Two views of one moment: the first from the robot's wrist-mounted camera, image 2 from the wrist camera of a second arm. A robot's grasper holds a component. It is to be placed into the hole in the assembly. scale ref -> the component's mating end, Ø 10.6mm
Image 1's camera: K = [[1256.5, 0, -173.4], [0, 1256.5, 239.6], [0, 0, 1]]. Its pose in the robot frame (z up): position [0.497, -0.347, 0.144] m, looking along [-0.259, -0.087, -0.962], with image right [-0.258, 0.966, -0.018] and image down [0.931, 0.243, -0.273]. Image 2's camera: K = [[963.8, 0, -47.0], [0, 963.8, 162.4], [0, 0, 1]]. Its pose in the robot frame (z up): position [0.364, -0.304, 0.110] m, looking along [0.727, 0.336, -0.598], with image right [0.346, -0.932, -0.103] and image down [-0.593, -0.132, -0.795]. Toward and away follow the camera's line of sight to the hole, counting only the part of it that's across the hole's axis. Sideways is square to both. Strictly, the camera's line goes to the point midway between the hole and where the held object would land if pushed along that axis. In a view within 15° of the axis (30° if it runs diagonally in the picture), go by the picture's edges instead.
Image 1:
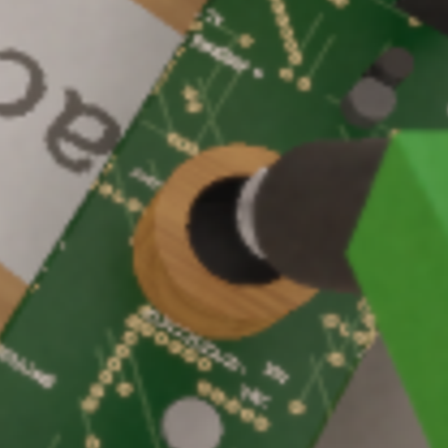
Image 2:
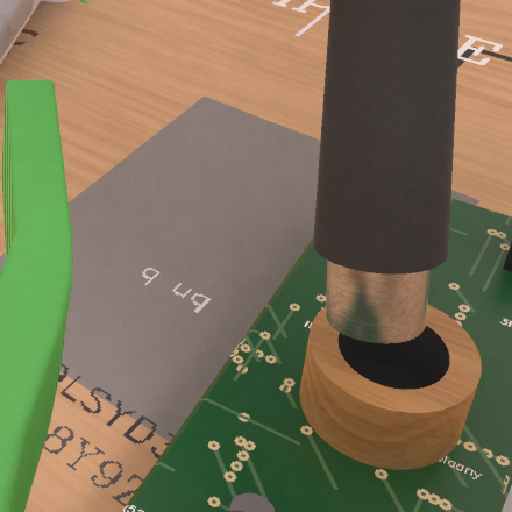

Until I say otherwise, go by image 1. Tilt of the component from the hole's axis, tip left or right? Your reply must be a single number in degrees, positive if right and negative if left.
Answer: -1

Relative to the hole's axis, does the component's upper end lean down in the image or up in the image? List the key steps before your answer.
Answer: Tip at (289, 212)
10 mm back along its center line: (329, 215)
If it were straight, that would be at (326, 180)
The difference has a component of 33.0 px down in the image
At about 10.51 px/mm, that's 33.0 / 10.51 = 3.1 mm
Its upper end leans asin(3.1 / 10) = 18° that way, so its tip points up in the image
=> Down

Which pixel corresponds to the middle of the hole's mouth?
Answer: (245, 230)

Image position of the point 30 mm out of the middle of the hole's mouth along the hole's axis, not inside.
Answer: (358, 124)

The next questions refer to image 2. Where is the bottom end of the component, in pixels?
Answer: (374, 321)

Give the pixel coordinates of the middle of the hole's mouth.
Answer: (393, 348)

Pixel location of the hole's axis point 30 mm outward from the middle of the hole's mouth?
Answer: (444, 142)

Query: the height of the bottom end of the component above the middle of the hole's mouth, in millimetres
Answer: 5.0

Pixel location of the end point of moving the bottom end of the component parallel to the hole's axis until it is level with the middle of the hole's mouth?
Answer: (368, 350)

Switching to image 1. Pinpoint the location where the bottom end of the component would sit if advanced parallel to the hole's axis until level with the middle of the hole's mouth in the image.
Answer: (273, 226)

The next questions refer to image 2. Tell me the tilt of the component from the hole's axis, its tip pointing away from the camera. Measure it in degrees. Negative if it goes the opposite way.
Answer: -17

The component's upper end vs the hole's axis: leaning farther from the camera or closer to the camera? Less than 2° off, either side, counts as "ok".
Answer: Farther
